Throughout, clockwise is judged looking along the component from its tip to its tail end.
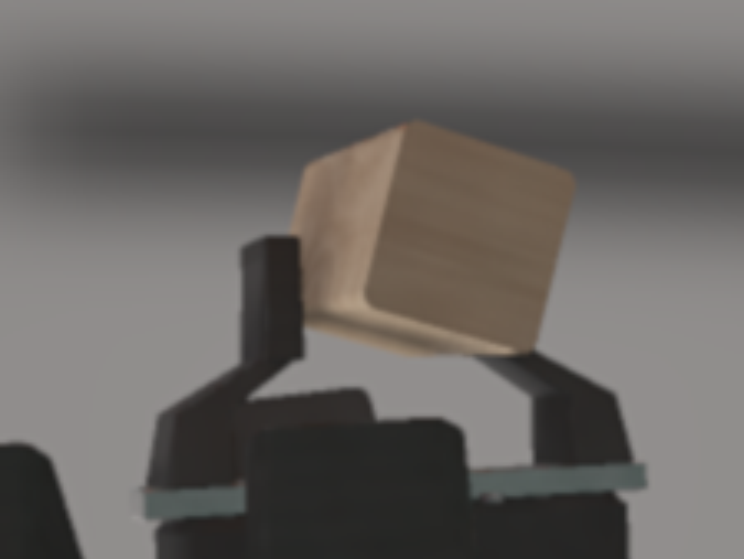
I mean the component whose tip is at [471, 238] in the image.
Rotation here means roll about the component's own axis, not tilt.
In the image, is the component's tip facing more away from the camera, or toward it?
Toward
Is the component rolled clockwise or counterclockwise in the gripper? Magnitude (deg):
Clockwise, 17°
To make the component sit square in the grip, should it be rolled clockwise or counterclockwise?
Counterclockwise
